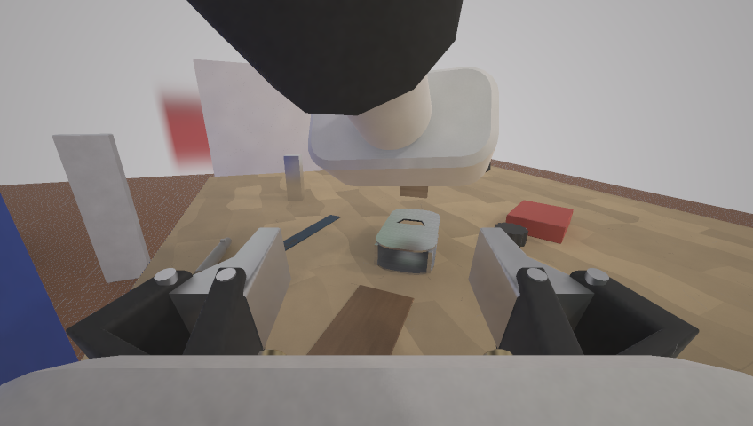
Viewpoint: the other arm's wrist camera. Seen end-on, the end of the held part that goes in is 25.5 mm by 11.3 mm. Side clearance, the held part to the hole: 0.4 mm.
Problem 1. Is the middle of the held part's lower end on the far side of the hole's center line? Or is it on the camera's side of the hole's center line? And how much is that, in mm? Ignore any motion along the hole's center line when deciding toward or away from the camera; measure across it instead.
Can't tell exactly from this view: somewhere between 0.0 mm and 12.0 mm to the far side. A closer look or another angle would help.
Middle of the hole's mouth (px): [411, 221]
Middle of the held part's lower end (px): [414, 195]
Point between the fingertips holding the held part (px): [416, 170]
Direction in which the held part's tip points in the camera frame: [-0.02, 0.94, 0.34]
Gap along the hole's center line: 25.8 mm
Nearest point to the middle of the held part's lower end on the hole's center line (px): [413, 196]
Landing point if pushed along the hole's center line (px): [412, 221]
